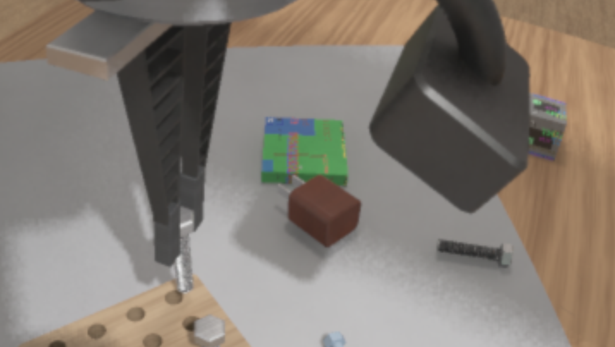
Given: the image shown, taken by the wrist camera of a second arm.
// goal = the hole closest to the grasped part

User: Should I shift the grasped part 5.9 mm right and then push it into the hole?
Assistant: Not yet. That move goes the wrong way. Move the grasped part 5.9 mm left. Then slide it straight in.
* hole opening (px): (173, 297)
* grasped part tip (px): (185, 286)
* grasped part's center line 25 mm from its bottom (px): (181, 249)
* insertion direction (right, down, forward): [0.02, 0.76, 0.65]
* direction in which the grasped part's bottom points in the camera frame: [0.02, 0.76, 0.65]
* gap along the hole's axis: 6.1 mm
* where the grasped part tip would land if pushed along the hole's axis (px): (186, 295)
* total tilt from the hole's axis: 0°
